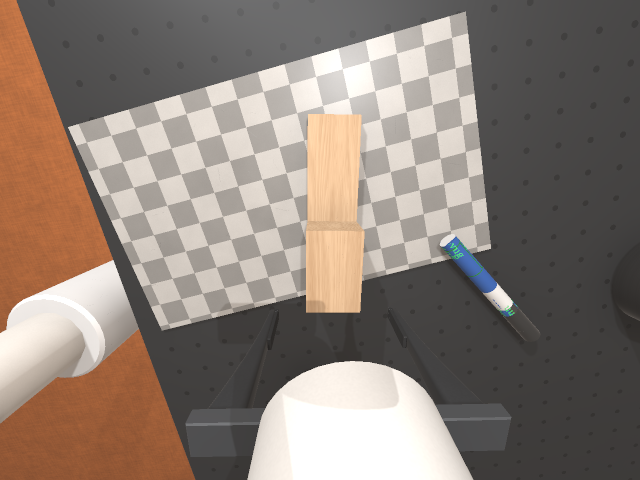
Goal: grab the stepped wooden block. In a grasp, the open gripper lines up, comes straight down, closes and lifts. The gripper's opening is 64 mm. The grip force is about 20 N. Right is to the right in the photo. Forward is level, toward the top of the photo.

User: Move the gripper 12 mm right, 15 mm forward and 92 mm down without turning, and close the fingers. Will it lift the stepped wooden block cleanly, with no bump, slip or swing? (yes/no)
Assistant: yes

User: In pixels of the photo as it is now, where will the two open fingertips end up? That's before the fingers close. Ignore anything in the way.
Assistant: (304, 246) and (375, 245)

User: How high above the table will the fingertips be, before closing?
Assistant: 13 mm
